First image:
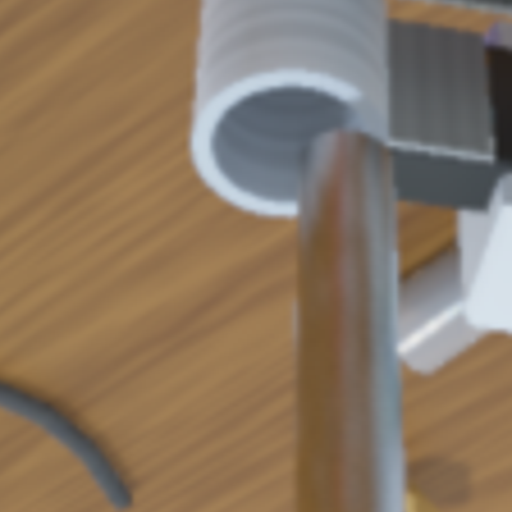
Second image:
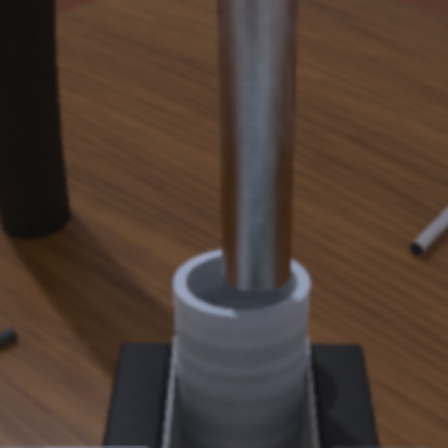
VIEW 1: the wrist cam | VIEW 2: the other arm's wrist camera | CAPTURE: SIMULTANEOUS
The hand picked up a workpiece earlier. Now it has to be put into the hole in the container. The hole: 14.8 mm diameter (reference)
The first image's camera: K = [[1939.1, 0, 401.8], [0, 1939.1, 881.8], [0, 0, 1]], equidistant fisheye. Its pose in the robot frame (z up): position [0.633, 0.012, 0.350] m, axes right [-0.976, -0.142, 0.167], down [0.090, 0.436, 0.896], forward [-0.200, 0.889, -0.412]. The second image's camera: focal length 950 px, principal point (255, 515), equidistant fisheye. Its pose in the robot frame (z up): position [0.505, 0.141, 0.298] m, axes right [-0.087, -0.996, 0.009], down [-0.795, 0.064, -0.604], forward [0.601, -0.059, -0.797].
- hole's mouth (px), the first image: (291, 145)
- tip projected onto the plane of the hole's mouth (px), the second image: (256, 298)

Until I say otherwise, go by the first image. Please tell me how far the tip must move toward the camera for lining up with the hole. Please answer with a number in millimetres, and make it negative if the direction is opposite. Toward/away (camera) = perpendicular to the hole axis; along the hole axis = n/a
-1.0

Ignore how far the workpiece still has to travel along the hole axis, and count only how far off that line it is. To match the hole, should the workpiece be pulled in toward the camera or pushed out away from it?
Pushed out
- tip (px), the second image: (256, 273)
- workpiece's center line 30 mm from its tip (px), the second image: (257, 44)
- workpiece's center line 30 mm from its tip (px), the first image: (348, 415)
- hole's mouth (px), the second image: (241, 280)
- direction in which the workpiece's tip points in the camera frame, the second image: [0.00, 0.71, 0.70]
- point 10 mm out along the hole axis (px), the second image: (242, 212)
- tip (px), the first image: (345, 164)
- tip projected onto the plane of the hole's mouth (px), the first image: (345, 138)
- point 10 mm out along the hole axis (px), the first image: (289, 219)
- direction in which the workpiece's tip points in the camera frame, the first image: [-0.03, -0.90, 0.44]

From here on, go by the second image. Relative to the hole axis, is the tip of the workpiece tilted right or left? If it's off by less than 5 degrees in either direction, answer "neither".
neither

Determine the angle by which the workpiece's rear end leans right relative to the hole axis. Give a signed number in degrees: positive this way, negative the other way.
-1
